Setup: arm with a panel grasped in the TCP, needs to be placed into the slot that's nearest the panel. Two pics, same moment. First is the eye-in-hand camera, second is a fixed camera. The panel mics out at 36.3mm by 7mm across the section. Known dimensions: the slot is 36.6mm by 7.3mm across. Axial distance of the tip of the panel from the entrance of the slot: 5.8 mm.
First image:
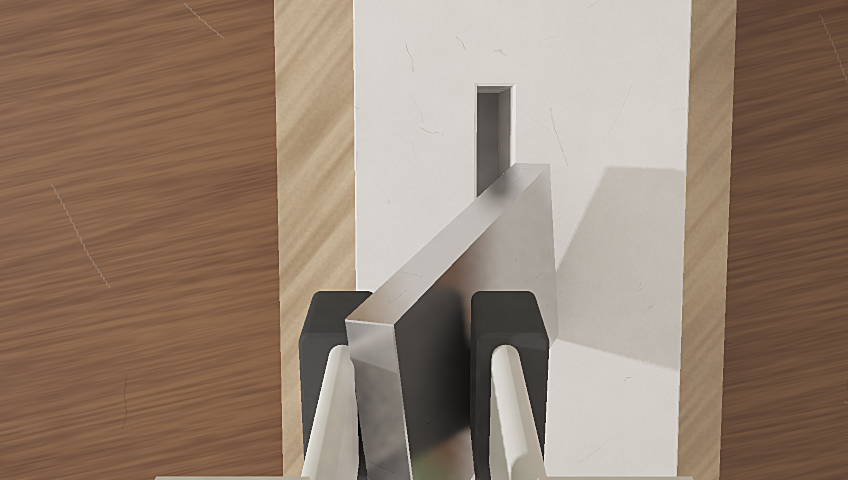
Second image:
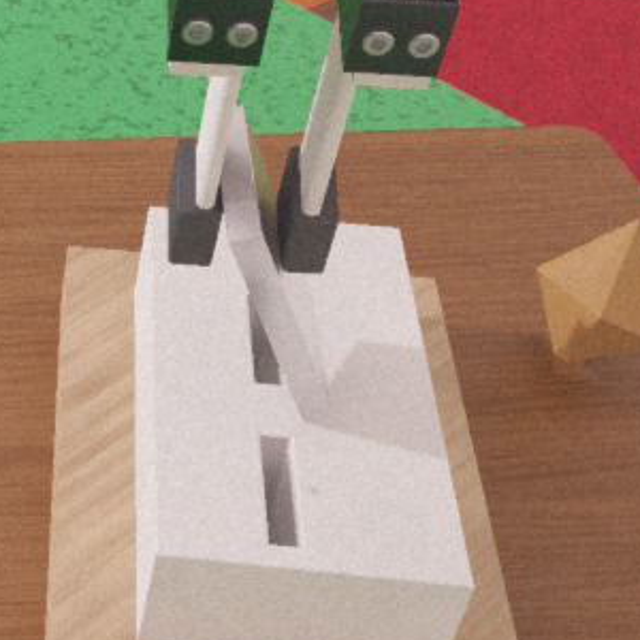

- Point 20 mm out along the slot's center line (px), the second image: [282, 271]
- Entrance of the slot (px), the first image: [494, 177]
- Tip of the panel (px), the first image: [537, 250]
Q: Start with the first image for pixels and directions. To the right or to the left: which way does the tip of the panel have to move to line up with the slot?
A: Left
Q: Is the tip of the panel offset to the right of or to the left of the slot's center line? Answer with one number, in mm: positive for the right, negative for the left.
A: 8
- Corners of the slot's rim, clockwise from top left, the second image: [247, 292], [275, 294], [285, 384], [255, 381]
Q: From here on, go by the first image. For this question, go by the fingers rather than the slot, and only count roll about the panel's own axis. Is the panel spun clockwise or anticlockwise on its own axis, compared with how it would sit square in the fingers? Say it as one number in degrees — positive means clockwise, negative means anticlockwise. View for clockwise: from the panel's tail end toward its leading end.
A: -6
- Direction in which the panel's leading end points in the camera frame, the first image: [0.40, -0.36, 0.84]
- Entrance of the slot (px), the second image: [265, 336]
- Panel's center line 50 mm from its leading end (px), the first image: [442, 372]
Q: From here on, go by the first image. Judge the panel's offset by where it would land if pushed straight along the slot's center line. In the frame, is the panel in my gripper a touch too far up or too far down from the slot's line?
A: down
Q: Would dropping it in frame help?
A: No
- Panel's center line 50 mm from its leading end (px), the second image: [258, 230]
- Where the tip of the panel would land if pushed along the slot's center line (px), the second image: [303, 376]
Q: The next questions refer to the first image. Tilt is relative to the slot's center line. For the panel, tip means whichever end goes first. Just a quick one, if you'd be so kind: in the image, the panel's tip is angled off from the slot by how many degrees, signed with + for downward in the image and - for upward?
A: -15°
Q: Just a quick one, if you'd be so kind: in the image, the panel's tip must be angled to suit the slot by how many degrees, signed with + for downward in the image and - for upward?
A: +15°
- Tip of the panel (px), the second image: [308, 357]
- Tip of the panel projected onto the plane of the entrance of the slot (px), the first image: [533, 247]
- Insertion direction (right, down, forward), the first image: [-0.02, -0.11, 0.99]
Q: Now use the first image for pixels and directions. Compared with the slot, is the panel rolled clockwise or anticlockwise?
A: Anticlockwise
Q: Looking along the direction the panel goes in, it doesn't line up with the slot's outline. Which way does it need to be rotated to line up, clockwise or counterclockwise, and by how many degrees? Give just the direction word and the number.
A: clockwise 3
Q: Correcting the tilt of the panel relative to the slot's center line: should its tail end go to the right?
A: Yes
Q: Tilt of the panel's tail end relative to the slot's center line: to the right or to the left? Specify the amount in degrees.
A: Left, 25°
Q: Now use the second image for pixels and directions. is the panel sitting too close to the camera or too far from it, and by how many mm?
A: too close to the camera, 12 mm
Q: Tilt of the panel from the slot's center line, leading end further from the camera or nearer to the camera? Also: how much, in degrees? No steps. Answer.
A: Further, 22°
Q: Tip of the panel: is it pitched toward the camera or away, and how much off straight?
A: Away, 22°
